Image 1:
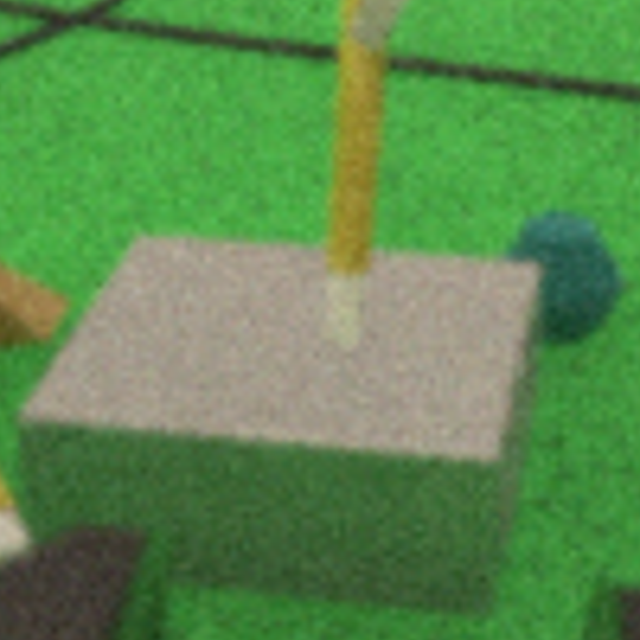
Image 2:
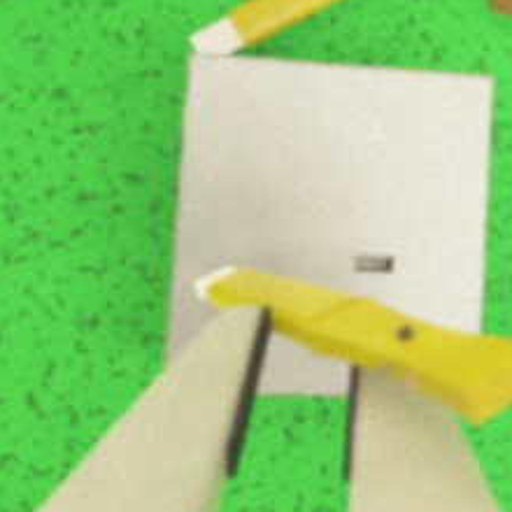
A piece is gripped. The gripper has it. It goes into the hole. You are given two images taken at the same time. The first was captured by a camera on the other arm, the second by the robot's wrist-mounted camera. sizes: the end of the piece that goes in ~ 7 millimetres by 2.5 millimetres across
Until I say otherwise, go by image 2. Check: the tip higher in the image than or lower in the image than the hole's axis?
lower
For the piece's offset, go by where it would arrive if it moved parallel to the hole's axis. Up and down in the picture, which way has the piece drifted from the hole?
Down
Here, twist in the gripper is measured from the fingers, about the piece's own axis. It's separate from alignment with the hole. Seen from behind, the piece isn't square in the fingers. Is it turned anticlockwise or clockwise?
anticlockwise
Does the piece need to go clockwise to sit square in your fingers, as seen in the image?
Yes
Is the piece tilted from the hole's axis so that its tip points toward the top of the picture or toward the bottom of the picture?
up
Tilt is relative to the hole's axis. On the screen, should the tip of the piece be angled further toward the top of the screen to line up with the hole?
No
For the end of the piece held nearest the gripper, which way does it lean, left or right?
right
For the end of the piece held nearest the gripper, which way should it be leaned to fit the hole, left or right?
left
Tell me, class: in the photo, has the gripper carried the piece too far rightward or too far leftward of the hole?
It has carried it too far leftward.
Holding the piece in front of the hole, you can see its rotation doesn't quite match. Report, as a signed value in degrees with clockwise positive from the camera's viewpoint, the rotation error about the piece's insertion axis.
-25 degrees
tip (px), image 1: [341, 343]
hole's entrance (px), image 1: [353, 310]
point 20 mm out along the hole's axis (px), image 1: [353, 185]
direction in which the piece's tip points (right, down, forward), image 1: [-0.07, 0.98, 0.19]
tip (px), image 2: [213, 280]
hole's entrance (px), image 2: [374, 264]
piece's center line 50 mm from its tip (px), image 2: [327, 320]
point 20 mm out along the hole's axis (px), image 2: [384, 271]
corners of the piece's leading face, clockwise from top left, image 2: [193, 282], [228, 266], [233, 278], [198, 295]
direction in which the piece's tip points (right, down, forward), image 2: [-0.52, 0.04, 0.85]
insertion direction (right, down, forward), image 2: [-0.17, 0.09, 0.98]
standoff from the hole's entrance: 10 mm
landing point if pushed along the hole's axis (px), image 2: [217, 276]
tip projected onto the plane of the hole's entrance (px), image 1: [341, 408]
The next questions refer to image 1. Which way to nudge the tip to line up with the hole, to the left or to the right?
right
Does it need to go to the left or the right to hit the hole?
right
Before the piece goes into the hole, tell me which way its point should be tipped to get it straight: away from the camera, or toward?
Away
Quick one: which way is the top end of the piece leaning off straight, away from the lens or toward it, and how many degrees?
Away from the lens, 21°
